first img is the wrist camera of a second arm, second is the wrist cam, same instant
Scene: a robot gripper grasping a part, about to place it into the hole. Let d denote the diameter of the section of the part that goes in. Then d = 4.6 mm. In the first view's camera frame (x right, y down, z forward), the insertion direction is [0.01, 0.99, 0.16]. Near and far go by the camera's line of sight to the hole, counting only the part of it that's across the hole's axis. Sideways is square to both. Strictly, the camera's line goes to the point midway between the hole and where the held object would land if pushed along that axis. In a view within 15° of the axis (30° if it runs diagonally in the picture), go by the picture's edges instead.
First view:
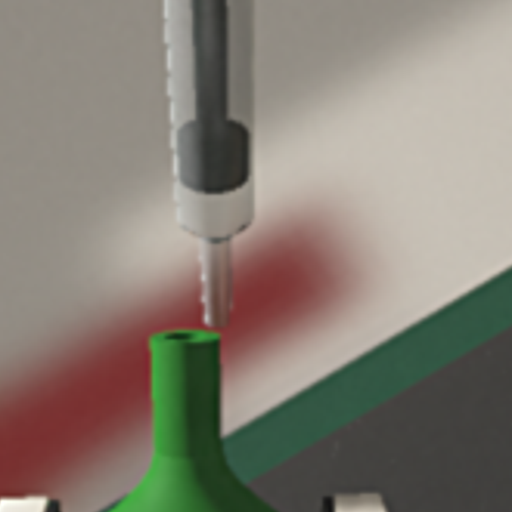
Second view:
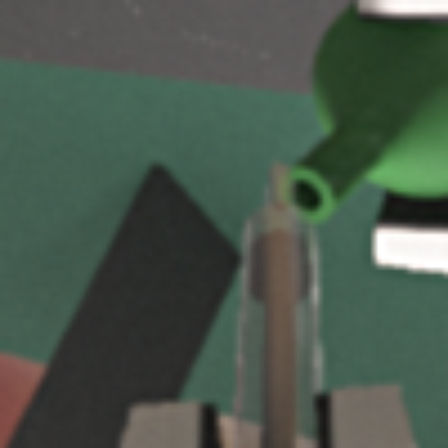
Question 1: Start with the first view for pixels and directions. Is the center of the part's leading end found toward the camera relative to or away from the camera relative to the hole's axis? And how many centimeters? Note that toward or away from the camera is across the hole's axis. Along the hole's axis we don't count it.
Away, 0.30 cm

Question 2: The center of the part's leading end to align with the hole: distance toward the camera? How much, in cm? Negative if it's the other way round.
0.30

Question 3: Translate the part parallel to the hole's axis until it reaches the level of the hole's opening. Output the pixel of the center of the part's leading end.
(218, 331)

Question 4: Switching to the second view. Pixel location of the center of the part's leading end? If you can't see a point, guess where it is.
(280, 172)

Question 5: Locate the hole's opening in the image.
(306, 195)

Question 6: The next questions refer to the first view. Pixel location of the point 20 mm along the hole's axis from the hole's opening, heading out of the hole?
(182, 199)

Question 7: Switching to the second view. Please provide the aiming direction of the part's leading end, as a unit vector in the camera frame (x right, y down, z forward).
[-0.02, -0.42, 0.91]

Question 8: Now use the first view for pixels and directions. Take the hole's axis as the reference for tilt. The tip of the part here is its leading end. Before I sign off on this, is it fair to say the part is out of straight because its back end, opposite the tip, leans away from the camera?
No

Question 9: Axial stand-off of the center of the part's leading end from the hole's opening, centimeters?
0.17 cm

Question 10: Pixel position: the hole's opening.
(185, 336)

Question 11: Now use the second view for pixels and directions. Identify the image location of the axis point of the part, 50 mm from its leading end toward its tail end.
(279, 361)

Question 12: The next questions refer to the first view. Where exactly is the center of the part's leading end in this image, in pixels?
(217, 320)

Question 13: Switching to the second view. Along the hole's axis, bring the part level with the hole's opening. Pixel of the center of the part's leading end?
(285, 167)

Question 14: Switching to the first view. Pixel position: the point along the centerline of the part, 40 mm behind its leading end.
(211, 71)

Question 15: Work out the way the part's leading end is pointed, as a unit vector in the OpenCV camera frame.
[-0.01, 0.76, 0.65]

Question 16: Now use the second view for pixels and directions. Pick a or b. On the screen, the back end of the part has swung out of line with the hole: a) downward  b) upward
a

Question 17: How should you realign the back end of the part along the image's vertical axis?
Tilt it up

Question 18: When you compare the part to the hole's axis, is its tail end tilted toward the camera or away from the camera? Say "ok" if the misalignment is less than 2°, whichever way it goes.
Toward

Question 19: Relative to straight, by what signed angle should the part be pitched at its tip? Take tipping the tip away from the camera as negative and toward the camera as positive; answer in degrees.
+24°
